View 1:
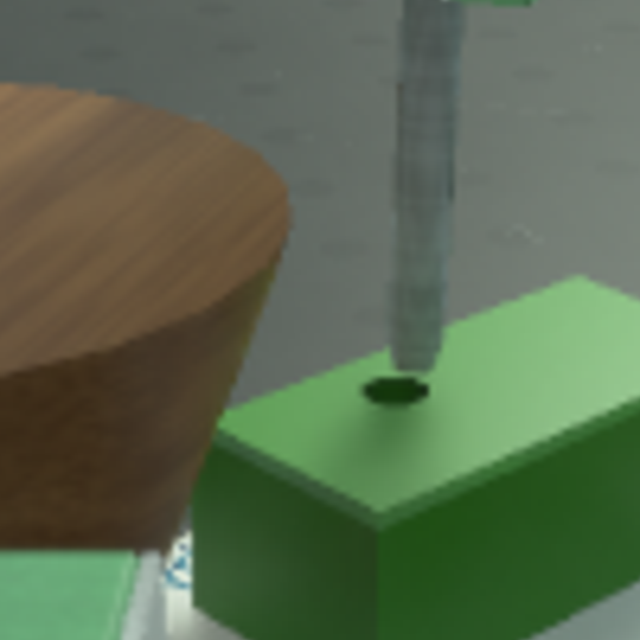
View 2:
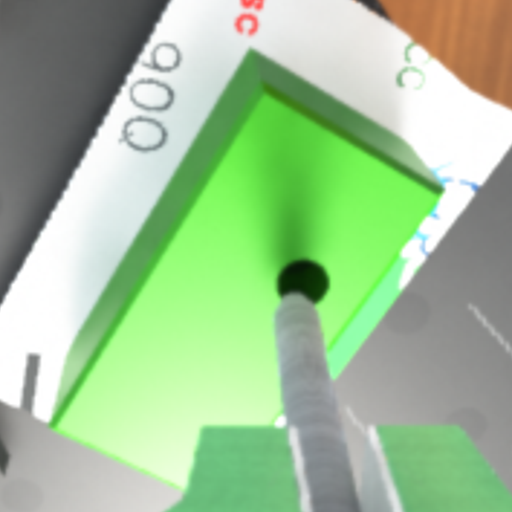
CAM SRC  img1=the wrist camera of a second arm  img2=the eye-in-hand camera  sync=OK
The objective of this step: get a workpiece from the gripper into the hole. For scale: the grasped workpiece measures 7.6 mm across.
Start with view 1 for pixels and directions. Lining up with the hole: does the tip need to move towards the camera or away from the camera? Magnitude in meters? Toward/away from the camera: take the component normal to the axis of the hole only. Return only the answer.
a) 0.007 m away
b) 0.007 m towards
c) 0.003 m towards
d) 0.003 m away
c
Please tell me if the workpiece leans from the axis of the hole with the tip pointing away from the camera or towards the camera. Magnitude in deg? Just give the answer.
away, 1°
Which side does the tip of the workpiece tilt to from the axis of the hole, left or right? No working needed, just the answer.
left
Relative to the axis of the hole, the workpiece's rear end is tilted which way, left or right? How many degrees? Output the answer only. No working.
right, 2°
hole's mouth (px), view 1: (395, 390)
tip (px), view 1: (413, 367)
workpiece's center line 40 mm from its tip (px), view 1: (429, 74)
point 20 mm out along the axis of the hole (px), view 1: (397, 247)
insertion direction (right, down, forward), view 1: [-0.03, 0.92, 0.38]
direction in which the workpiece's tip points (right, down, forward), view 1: [-0.07, 0.92, 0.39]
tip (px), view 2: (294, 307)
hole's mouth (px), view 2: (302, 284)
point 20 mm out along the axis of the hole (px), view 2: (318, 341)
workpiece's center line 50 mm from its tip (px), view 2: (323, 494)
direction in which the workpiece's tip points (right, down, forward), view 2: [0.04, -0.43, 0.90]
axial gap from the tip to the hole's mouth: 0.002 m
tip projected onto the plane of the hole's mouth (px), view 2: (292, 301)
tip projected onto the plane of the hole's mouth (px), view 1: (413, 381)
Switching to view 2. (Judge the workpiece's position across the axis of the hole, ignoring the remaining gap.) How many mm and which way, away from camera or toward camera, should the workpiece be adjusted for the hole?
3 mm toward the camera.
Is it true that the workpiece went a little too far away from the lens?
Yes
